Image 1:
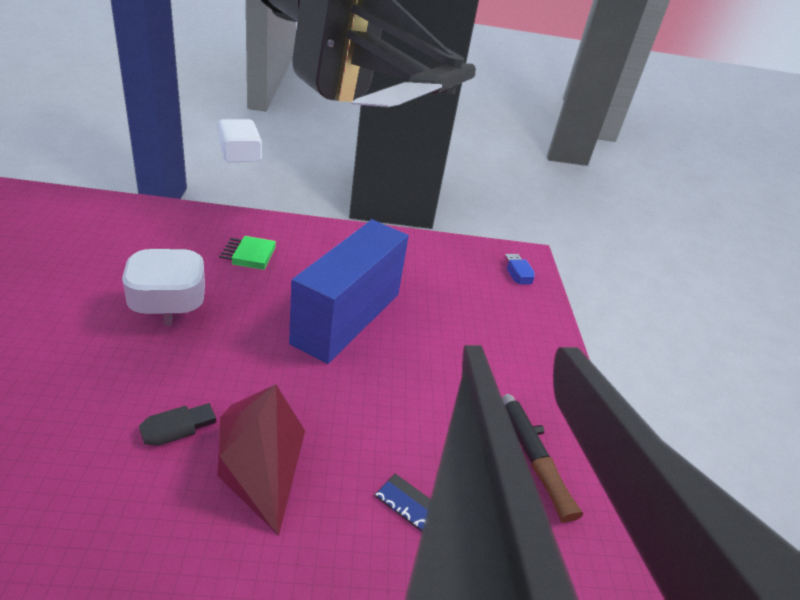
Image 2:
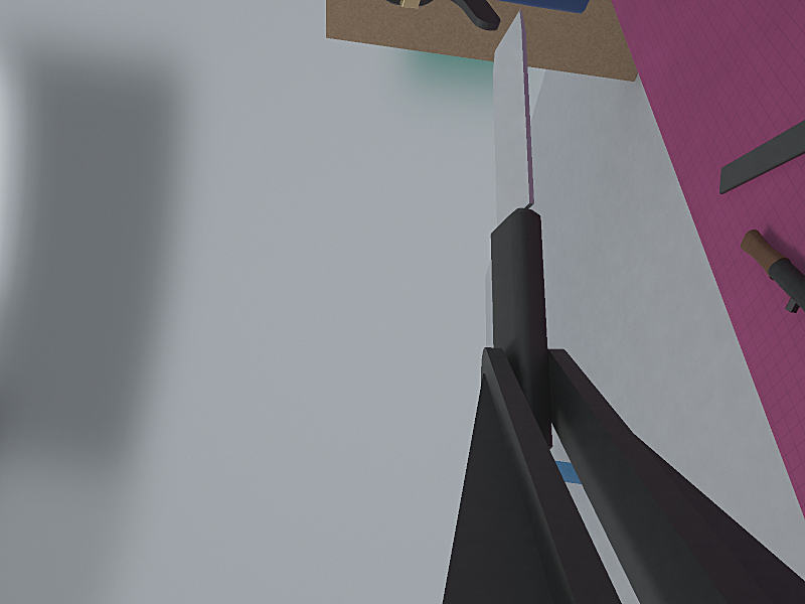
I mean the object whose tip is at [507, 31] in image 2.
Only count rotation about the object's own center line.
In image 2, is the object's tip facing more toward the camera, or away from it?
away
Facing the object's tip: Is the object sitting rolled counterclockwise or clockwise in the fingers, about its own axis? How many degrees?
counterclockwise, 15 deg
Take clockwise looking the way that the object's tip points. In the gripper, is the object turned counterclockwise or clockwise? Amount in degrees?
clockwise, 15 deg
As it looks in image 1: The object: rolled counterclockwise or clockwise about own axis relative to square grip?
counterclockwise
